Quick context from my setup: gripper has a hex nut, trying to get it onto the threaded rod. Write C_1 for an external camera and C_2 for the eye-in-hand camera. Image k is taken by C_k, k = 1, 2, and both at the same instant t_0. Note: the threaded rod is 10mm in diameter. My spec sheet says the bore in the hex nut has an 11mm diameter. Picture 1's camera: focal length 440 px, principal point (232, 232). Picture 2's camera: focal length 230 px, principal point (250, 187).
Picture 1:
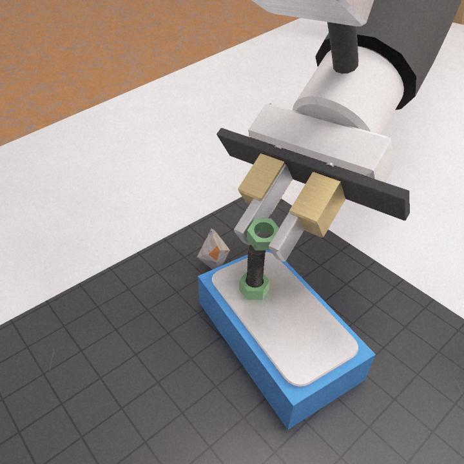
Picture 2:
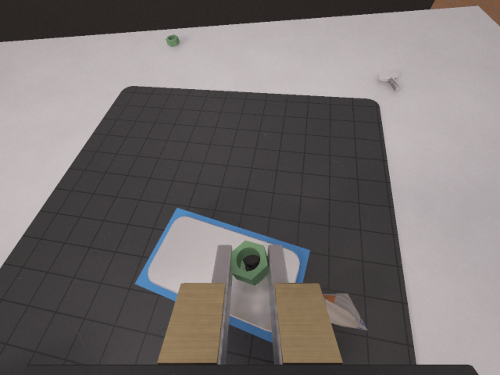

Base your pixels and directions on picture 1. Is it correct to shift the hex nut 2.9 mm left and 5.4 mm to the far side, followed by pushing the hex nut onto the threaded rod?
No. That move goes the wrong way. Tilt the hex nut's back end 11° to the far side, pivoting on its lower end. Shift the hex nut 2.9 mm left and 5.4 mm to the near side. Then guide it straight on.
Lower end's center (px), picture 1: (262, 239)
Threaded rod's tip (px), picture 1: (256, 248)
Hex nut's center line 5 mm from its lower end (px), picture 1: (263, 233)
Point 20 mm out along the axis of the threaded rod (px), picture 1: (258, 221)
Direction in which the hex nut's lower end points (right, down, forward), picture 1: [-0.01, 0.59, 0.81]
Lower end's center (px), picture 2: (251, 265)
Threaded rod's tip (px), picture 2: (251, 254)
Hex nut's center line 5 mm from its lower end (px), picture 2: (249, 261)
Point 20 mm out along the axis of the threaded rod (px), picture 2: (247, 242)
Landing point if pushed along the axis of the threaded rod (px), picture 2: (252, 266)
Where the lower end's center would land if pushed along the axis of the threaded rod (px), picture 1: (262, 242)
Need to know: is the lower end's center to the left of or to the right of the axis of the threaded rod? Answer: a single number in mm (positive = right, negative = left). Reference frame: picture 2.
0.5
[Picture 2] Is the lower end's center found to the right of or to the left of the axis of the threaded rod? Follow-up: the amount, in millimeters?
0.5 mm right
